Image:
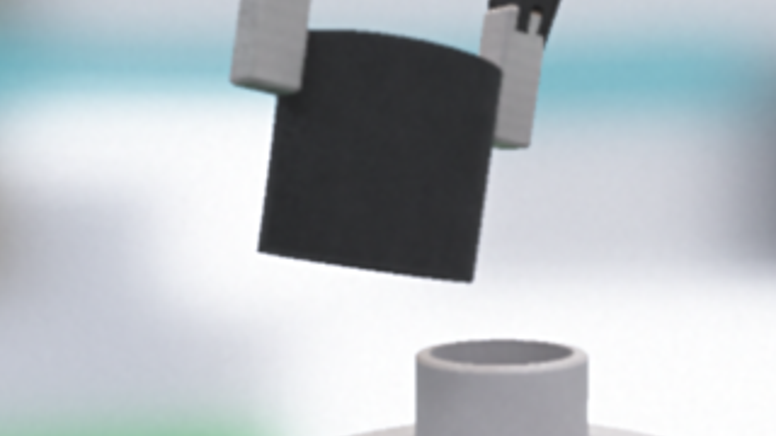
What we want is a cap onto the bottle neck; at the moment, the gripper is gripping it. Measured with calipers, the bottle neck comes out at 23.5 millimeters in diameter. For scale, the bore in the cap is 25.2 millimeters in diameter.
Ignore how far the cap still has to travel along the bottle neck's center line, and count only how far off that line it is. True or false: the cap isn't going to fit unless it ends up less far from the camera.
True

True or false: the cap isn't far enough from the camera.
False

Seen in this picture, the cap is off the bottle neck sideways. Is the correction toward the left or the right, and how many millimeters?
Toward the right, 18.1 mm

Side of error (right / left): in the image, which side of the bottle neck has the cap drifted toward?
Left

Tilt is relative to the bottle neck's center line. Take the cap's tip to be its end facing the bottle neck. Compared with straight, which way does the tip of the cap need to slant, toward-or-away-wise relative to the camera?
Away from the camera

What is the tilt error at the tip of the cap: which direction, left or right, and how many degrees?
Left, 9°

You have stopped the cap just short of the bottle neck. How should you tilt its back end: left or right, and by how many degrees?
Left, 9°

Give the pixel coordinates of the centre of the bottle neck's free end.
[501, 351]

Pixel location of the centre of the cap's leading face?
[365, 269]

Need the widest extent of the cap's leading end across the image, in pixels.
220 px

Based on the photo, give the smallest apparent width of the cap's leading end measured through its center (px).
7 px

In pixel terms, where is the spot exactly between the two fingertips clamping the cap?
[388, 118]

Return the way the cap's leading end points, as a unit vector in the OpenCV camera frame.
[-0.14, 0.99, 0.02]

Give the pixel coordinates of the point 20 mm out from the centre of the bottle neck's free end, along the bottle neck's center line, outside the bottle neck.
[500, 200]

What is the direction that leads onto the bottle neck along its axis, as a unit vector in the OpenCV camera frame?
[0.01, 0.98, 0.18]

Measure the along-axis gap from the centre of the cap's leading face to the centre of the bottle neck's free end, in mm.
10.6 mm

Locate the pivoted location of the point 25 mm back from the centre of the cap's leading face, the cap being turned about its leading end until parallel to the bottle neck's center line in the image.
[360, 80]

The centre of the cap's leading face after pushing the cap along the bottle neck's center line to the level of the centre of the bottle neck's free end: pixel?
[367, 346]
